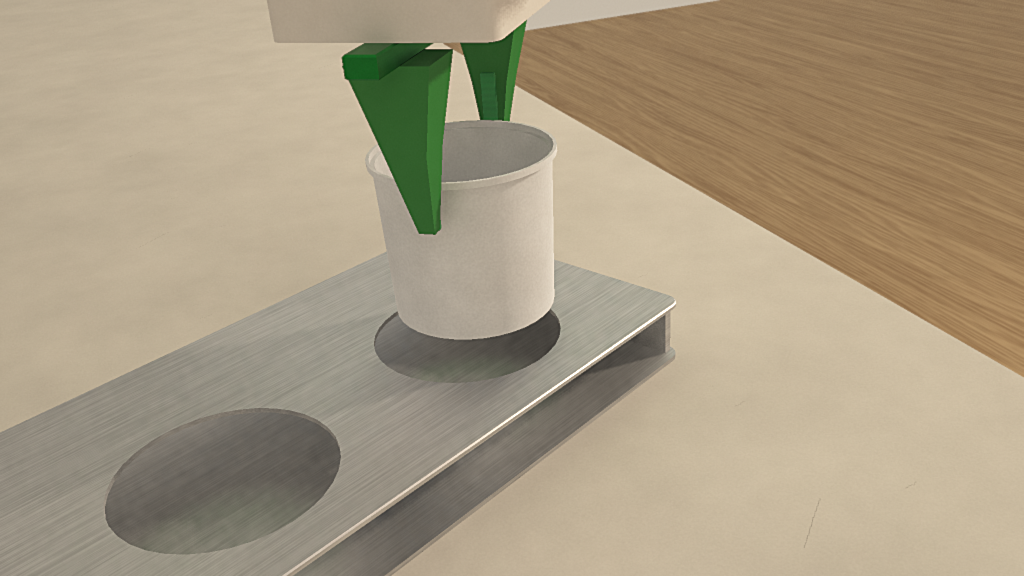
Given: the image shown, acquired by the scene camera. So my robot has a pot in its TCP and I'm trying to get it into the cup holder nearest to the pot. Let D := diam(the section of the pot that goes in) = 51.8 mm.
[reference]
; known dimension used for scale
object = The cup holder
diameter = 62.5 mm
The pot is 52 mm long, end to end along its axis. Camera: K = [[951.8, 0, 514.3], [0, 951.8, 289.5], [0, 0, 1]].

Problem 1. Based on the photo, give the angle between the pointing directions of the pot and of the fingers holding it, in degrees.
0.1 degrees

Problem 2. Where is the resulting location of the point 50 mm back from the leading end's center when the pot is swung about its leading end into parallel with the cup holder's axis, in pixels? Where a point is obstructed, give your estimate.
[461, 155]

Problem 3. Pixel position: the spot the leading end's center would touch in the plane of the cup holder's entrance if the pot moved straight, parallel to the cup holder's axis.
[478, 329]

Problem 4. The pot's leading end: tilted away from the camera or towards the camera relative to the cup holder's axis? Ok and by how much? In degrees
0.0 degrees

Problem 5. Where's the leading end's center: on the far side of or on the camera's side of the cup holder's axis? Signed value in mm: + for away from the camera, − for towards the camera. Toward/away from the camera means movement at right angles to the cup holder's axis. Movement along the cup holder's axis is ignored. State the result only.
0.7

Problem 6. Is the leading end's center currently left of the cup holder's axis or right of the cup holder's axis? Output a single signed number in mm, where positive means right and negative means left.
3.9

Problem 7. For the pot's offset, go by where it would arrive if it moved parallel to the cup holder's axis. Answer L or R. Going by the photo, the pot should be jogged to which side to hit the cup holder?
L
